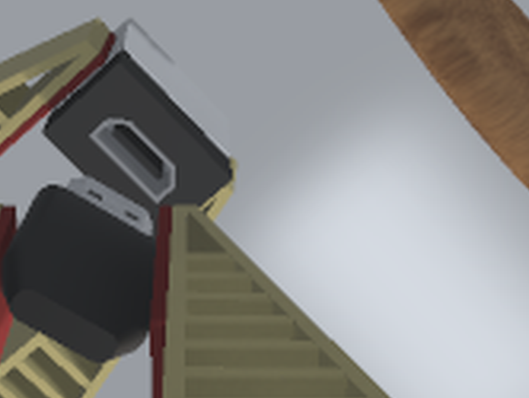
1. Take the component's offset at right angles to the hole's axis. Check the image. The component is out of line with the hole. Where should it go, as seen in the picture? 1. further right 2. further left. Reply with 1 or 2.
1
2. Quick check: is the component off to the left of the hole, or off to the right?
It's off to the left.
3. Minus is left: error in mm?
-3.0 mm
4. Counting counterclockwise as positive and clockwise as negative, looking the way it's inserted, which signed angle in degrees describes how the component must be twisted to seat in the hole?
-16.2°
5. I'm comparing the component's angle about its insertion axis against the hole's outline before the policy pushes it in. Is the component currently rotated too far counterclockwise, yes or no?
Yes.
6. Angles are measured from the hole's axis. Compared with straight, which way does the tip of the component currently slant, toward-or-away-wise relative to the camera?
Toward the camera
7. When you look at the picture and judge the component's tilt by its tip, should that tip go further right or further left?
The tip should go further left.
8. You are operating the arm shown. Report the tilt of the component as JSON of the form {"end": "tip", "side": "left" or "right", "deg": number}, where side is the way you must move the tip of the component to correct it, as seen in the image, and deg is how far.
{"end": "tip", "side": "left", "deg": 5.2}
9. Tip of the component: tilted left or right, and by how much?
Right by 5.2°
